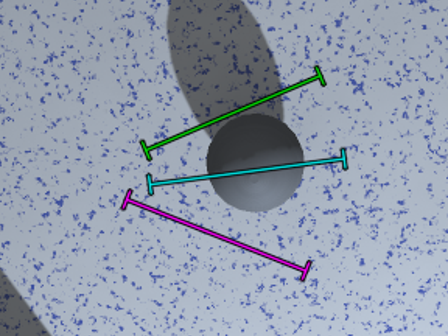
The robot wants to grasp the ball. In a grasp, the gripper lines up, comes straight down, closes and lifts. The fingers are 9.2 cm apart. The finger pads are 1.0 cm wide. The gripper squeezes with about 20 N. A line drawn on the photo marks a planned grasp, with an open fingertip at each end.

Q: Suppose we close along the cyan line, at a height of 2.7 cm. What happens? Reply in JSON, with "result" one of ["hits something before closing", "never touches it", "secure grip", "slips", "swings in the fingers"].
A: {"result": "secure grip"}
